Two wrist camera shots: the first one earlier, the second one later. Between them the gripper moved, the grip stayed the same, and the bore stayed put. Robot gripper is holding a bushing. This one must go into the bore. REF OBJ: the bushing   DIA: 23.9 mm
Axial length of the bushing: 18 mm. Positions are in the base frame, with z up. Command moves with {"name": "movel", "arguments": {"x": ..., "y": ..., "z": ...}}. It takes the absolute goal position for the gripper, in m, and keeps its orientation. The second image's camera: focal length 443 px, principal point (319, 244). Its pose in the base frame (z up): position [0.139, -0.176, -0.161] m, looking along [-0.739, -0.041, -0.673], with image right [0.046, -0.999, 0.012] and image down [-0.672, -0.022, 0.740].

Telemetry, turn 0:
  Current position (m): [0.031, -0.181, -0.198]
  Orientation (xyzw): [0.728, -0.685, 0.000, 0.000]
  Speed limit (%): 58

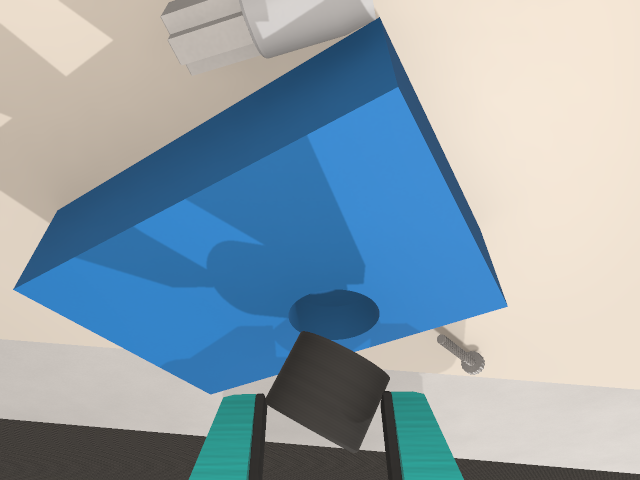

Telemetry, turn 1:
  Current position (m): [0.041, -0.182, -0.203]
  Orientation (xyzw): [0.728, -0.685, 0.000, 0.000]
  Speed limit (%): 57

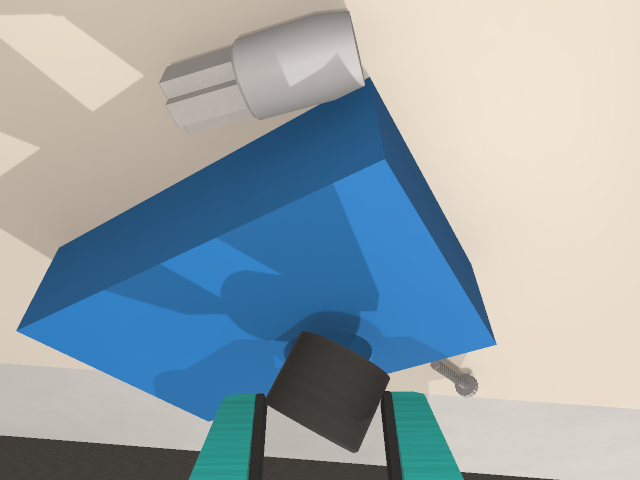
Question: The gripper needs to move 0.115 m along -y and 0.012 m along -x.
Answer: {"name": "movel", "arguments": {"x": 0.029, "y": -0.297, "z": -0.203}}

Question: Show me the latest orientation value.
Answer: [0.728, -0.685, 0.000, 0.000]

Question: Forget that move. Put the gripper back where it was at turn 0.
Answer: {"name": "movel", "arguments": {"x": 0.031, "y": -0.181, "z": -0.198}}
